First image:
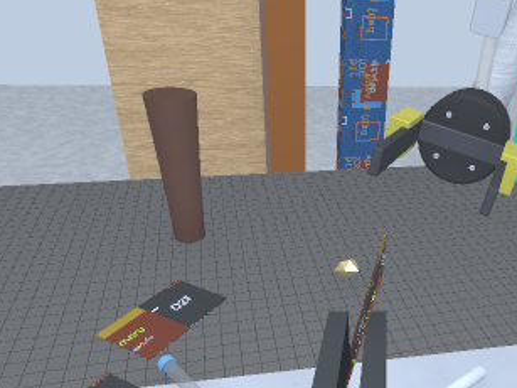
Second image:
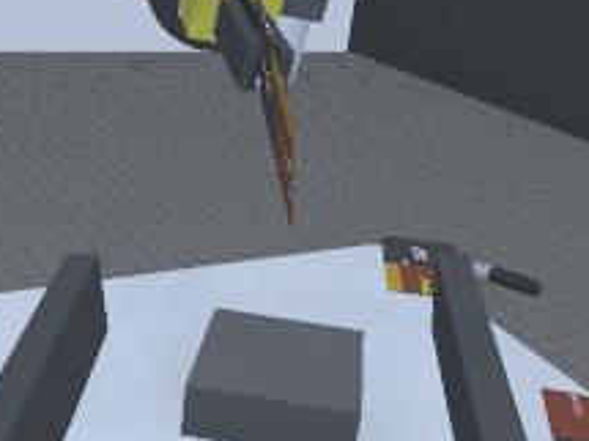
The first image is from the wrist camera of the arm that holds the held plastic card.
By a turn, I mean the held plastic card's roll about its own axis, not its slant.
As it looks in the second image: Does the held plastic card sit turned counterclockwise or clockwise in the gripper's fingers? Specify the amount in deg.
Counterclockwise, 18 degrees
